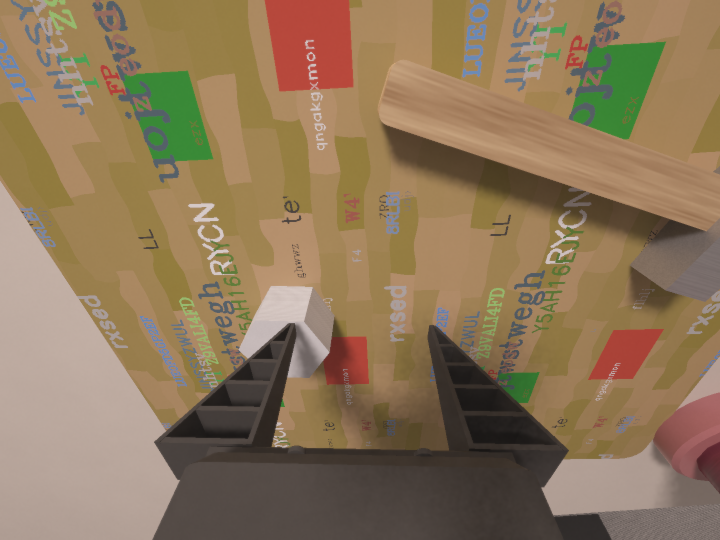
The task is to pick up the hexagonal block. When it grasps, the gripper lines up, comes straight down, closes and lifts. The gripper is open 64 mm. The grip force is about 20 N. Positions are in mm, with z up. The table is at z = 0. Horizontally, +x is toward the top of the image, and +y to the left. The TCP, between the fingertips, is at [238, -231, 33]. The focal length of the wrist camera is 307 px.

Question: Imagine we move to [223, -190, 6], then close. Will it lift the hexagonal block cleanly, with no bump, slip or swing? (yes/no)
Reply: yes

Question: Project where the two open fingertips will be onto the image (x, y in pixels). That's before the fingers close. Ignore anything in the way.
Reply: [237, 315] and [347, 317]
